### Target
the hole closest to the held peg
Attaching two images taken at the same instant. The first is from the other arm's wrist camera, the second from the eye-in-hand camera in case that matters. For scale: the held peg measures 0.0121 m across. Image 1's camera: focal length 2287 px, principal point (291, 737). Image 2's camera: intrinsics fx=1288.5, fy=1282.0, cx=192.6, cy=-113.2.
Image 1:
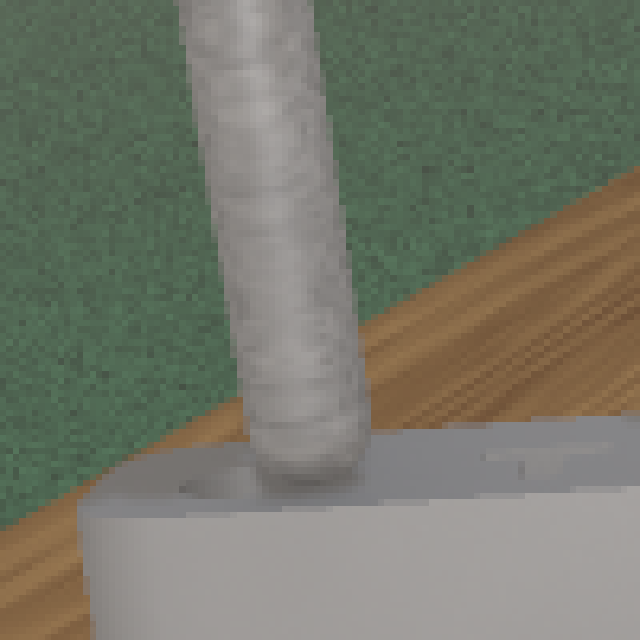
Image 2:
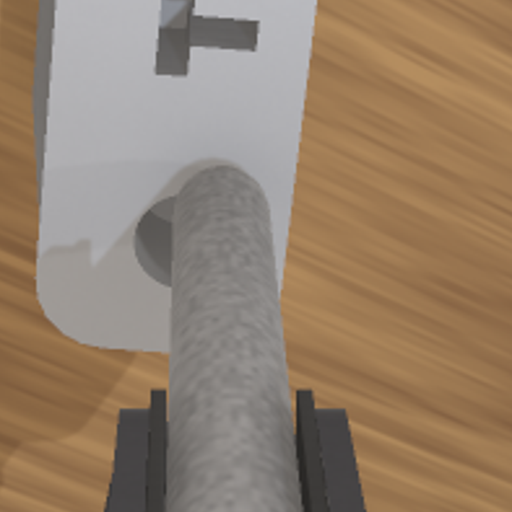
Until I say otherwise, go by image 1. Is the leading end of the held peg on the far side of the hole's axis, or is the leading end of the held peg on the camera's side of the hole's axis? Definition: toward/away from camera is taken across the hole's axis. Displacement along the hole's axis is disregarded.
camera's side

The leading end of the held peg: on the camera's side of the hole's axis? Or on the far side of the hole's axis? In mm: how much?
camera's side, 5.3 mm

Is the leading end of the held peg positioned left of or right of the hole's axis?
right

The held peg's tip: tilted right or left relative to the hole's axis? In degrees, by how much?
right, 3 degrees

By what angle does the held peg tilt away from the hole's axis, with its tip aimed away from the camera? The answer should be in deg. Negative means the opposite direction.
-1
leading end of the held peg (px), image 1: (318, 482)
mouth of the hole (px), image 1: (247, 481)
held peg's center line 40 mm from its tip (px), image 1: (252, 58)
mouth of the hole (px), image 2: (186, 242)
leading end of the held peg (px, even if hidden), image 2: (220, 190)
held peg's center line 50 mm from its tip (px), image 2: (231, 465)
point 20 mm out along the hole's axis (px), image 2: (188, 329)
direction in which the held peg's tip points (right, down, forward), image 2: [0.00, -0.28, 0.96]
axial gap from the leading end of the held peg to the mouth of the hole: 0.2 mm
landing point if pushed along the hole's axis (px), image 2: (220, 190)
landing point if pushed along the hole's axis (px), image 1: (319, 485)

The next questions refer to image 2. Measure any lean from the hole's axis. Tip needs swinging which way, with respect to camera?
Away from the camera.

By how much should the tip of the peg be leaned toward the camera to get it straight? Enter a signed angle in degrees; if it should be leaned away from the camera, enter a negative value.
-3°
